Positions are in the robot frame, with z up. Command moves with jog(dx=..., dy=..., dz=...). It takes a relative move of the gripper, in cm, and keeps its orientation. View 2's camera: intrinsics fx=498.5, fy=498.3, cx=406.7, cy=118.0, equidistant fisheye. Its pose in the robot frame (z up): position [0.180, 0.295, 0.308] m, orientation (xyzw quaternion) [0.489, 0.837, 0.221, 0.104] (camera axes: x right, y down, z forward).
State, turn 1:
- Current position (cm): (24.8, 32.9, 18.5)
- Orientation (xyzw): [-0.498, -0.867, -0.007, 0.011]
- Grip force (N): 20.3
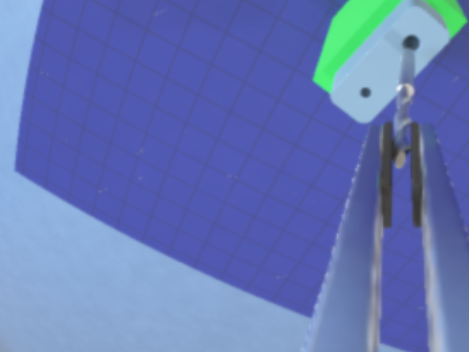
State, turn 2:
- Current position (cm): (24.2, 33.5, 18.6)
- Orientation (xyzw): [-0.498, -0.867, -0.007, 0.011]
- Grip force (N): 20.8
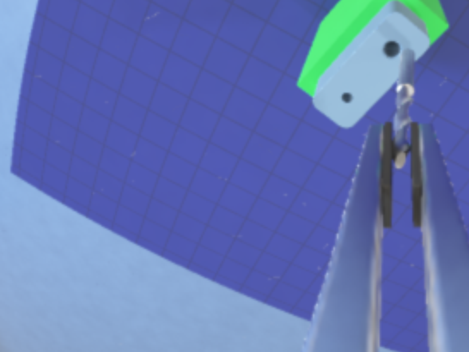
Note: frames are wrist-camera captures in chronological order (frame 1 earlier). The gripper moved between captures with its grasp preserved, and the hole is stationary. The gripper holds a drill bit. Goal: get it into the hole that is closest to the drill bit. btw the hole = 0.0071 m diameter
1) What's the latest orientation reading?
[-0.498, -0.867, -0.007, 0.011]

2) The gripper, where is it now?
(24.2, 33.5, 18.6)

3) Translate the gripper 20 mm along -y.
jog(dx=0.0, dy=-2.0, dz=0.0)

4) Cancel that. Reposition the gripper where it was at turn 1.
jog(dx=0.6, dy=-0.6, dz=-0.1)
